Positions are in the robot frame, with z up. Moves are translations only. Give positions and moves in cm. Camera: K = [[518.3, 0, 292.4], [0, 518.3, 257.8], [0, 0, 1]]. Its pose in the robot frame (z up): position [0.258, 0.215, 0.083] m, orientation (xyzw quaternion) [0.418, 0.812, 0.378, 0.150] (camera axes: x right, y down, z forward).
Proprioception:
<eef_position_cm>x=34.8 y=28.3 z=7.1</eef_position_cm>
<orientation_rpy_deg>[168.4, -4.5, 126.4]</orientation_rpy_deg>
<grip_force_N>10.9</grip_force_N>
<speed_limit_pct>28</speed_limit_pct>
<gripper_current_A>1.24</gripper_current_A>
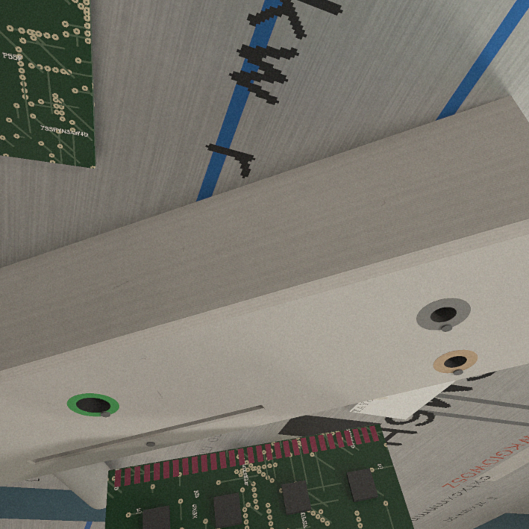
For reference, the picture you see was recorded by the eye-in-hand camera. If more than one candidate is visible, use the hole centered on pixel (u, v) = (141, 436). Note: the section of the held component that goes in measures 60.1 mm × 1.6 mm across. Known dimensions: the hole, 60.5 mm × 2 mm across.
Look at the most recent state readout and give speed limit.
28%
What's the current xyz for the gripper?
x=34.8 y=28.3 z=7.1
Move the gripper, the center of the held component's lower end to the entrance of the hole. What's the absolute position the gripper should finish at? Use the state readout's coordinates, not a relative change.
x=36.5 y=26.5 z=6.6
